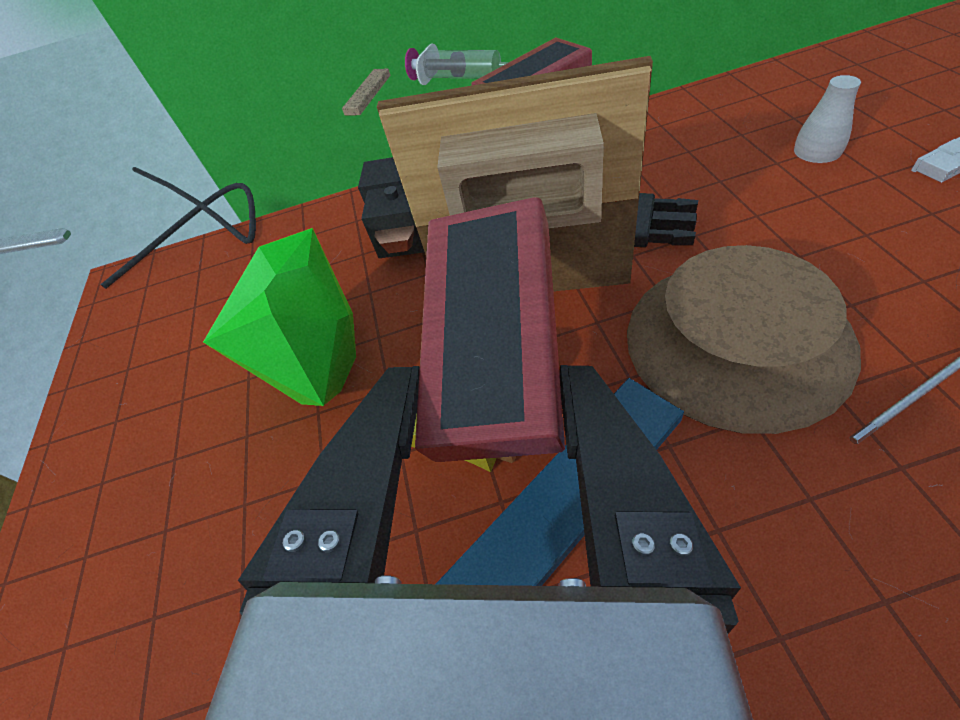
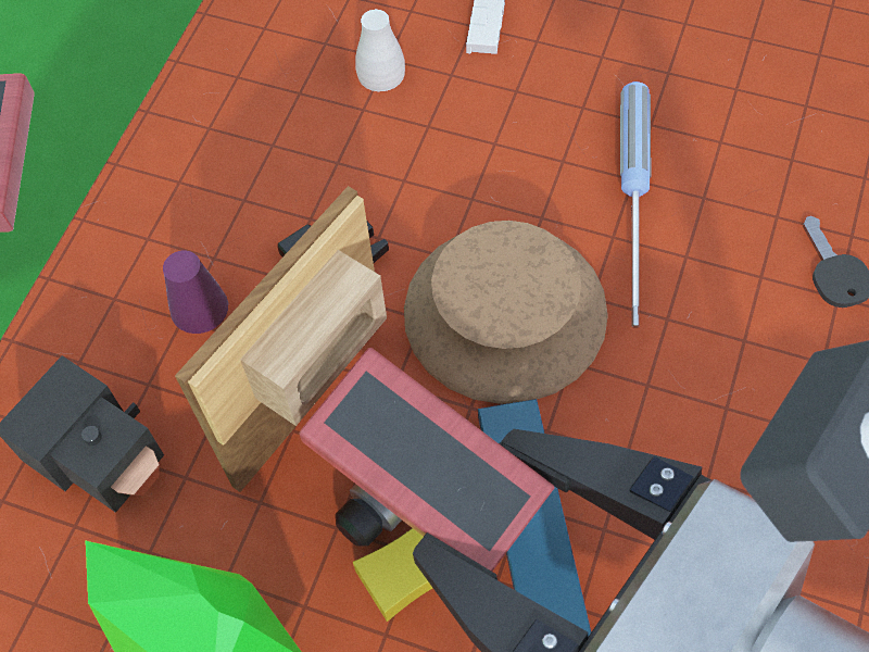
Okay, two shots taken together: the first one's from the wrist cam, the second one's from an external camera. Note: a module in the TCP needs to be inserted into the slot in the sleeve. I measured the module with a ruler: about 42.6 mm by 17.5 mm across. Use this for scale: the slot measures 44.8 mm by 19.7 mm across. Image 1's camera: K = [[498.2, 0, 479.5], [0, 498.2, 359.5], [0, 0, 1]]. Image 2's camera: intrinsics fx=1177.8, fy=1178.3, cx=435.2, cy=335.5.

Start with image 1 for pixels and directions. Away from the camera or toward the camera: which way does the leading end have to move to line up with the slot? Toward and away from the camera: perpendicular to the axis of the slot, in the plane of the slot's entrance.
toward
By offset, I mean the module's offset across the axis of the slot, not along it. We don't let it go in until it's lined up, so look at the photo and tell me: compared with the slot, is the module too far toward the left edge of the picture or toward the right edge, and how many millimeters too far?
Toward the left edge, 13.1 mm
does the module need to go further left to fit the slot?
no
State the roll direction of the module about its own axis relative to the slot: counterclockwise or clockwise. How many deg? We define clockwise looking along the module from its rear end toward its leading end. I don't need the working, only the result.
counterclockwise, 7°
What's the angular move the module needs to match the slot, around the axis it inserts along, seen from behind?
7 degrees clockwise
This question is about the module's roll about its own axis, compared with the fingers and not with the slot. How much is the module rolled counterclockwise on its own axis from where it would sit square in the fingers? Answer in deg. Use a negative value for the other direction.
14
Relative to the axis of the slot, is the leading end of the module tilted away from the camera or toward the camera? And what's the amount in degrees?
toward, 11°
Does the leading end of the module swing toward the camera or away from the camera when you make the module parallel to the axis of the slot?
away
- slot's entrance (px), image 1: (523, 196)
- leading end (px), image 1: (488, 223)
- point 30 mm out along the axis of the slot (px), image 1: (526, 249)
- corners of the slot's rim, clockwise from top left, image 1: (459, 181), (584, 163), (584, 210), (468, 224)
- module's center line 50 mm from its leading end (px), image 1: (489, 342)
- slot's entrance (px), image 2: (337, 351)
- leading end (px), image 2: (335, 393)
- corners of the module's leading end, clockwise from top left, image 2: (369, 346), (370, 357), (302, 440), (298, 432)
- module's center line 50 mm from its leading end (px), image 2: (440, 474)
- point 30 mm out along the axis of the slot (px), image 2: (400, 392)
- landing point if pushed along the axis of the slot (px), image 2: (316, 381)
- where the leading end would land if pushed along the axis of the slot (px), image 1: (488, 208)
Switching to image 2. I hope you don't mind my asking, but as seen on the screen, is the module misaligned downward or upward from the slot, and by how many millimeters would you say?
Downward, 13.9 mm
